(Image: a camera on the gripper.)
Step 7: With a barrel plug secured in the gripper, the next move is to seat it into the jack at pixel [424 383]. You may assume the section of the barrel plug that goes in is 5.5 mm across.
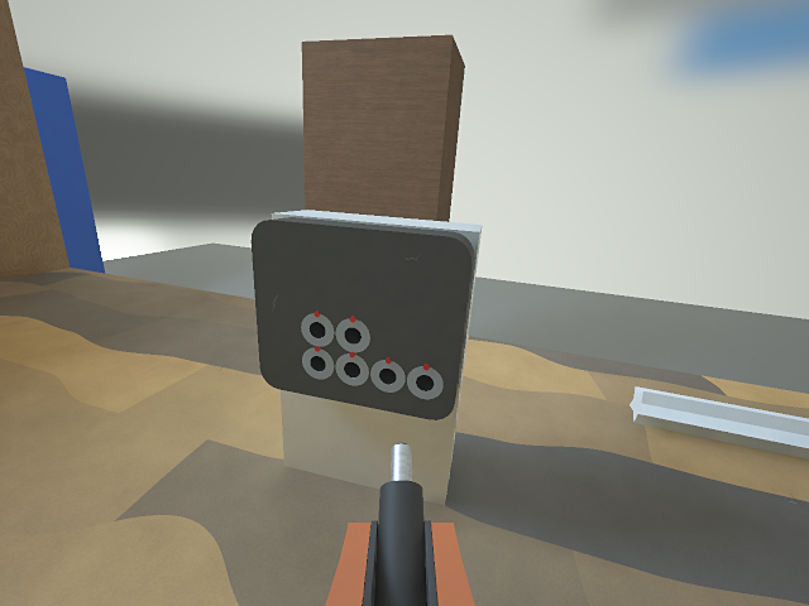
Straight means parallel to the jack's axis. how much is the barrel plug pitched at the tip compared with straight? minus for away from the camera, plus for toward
+20°
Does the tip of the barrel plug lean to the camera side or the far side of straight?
It leans to the camera side, by 20°.
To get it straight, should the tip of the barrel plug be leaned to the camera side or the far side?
Lean it 20° to the far side.
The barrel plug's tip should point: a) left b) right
b
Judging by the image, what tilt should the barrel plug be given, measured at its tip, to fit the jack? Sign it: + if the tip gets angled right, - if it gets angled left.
19°
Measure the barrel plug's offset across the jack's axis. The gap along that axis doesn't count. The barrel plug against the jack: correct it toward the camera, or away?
toward the camera
